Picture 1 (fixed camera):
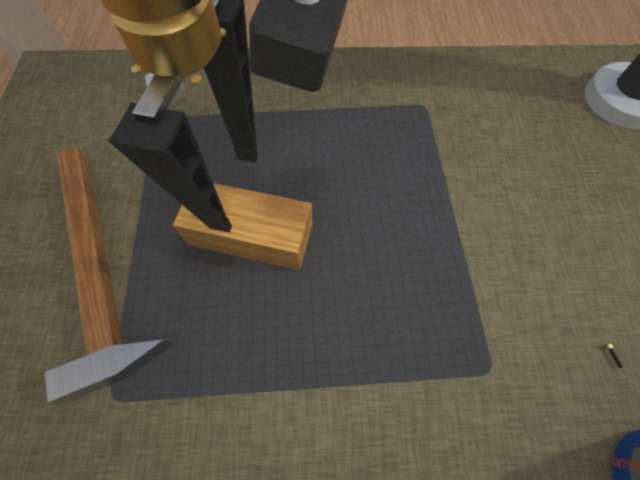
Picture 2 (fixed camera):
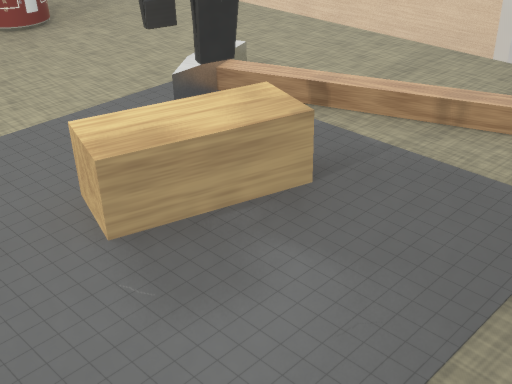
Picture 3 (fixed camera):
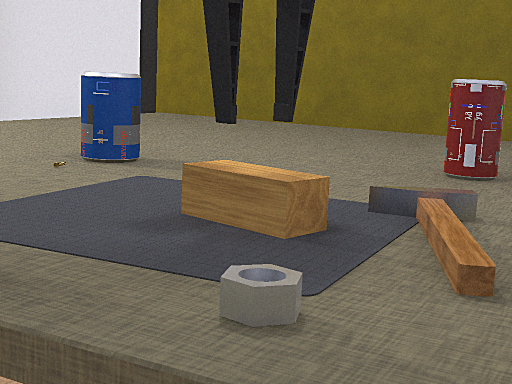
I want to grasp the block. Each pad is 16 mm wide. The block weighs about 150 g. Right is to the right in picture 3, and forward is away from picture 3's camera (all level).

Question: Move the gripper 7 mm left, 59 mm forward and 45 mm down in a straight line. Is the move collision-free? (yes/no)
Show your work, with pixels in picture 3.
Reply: Path of the gripper's tip: (255, 122) to (246, 167)
Height above the table: 81 mm to 36 mm
After 66 mm, a finger hits the block at (227, 165).
Answer: no
